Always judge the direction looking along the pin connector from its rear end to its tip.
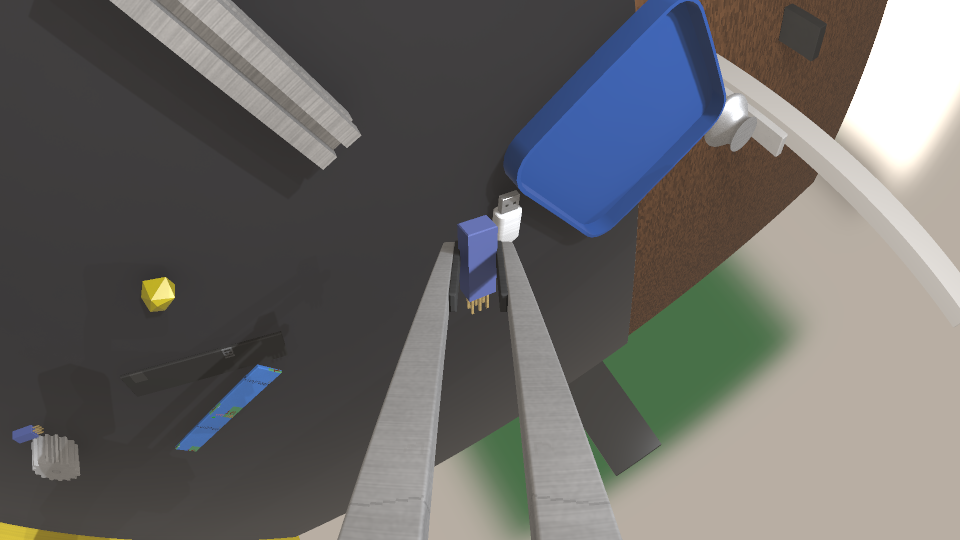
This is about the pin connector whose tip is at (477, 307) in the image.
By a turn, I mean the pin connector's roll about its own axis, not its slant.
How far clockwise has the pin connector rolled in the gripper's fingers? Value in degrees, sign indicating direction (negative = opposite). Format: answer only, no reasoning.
-28

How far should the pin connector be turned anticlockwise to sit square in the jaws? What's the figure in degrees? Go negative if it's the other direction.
-28
